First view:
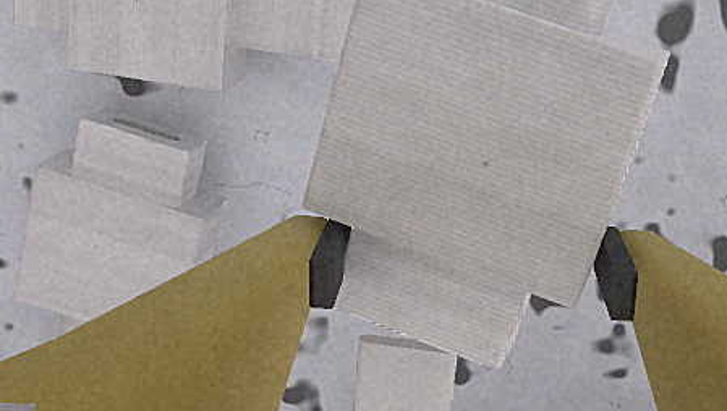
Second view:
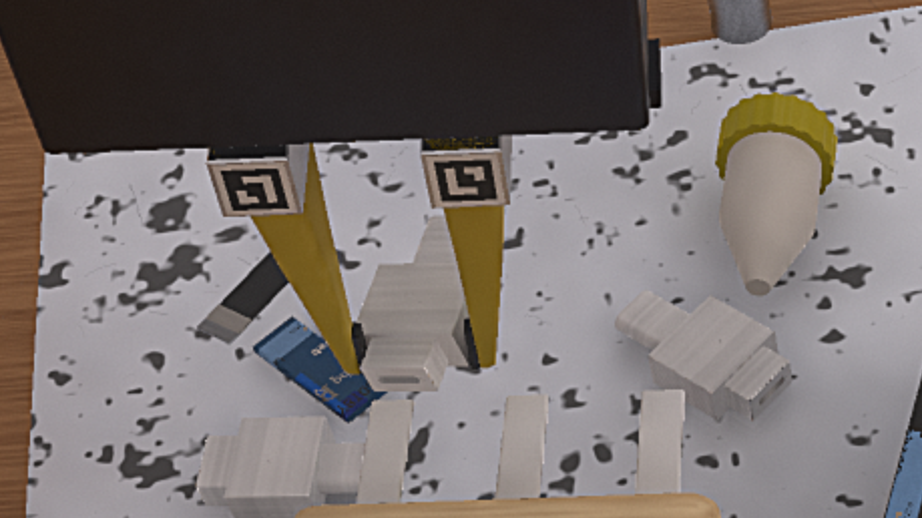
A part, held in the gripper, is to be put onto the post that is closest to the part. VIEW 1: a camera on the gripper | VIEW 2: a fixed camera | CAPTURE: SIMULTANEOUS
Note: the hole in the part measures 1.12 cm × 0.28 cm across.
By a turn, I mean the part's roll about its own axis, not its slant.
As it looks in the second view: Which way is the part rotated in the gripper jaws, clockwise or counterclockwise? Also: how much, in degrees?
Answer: counterclockwise, 13°

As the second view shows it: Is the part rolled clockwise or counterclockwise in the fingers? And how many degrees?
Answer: counterclockwise, 13°
